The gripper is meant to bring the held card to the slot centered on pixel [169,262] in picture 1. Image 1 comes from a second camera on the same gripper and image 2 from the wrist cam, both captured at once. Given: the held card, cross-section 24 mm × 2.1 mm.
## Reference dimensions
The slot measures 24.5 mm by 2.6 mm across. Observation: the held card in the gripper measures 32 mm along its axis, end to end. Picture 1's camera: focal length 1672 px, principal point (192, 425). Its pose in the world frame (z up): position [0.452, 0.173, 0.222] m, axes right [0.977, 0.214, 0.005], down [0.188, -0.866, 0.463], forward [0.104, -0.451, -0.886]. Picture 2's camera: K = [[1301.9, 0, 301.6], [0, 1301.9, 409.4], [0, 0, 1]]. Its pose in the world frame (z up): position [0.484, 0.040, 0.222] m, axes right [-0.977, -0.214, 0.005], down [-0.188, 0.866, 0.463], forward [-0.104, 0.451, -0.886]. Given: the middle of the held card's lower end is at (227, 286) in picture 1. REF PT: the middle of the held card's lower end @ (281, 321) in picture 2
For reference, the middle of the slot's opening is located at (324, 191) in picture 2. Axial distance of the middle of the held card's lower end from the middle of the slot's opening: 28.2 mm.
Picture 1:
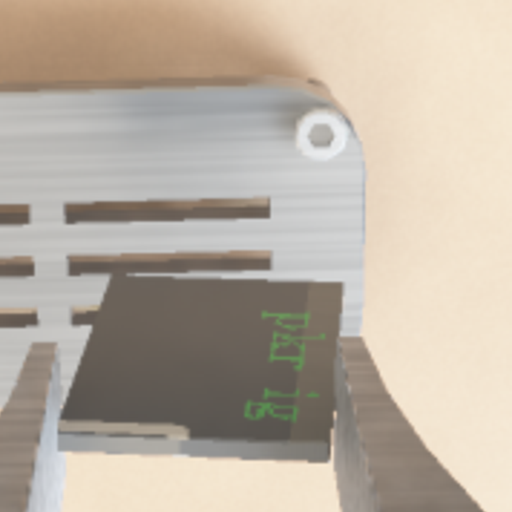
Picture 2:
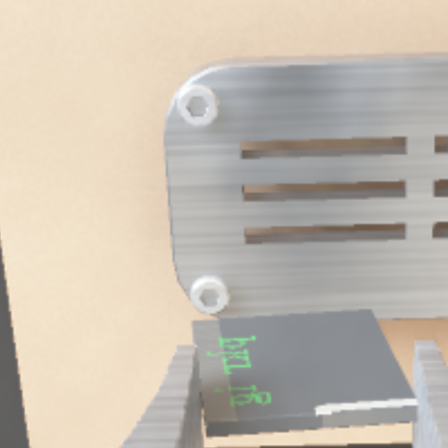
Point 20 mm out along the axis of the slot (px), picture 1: (167, 331)
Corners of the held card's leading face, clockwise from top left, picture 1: (111, 274), (344, 281), (343, 299), (112, 292)
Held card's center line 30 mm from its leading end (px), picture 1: (193, 436)
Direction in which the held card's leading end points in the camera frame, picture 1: [0.11, -0.51, 0.85]
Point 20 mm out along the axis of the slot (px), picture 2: (327, 237)
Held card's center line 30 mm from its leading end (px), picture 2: (311, 414)
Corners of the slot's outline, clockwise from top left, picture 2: (242, 185), (407, 180), (406, 197), (242, 202)
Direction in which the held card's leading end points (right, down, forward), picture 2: [-0.12, -0.41, 0.90]
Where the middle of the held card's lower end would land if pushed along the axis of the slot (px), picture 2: (283, 246)
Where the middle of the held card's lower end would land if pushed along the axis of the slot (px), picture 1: (221, 193)
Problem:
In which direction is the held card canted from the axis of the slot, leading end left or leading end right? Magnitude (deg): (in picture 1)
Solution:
Right, 7°
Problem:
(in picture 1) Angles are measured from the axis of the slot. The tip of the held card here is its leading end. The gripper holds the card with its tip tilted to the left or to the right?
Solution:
The tip is tilted to the right.
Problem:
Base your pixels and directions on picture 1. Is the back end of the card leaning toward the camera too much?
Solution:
No
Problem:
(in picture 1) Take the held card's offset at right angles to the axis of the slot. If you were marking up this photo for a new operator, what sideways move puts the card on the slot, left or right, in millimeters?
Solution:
Left, 6.4 mm
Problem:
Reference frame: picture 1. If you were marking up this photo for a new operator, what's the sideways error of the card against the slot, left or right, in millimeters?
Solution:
Right, 6.4 mm
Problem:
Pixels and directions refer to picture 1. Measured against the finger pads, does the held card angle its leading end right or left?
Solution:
Right
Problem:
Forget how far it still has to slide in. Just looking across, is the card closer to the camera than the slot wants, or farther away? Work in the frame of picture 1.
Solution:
closer
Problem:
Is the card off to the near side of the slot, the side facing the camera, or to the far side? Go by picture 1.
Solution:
near
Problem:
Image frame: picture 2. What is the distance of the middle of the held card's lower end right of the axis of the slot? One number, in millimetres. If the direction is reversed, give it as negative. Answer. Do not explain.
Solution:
-6.4
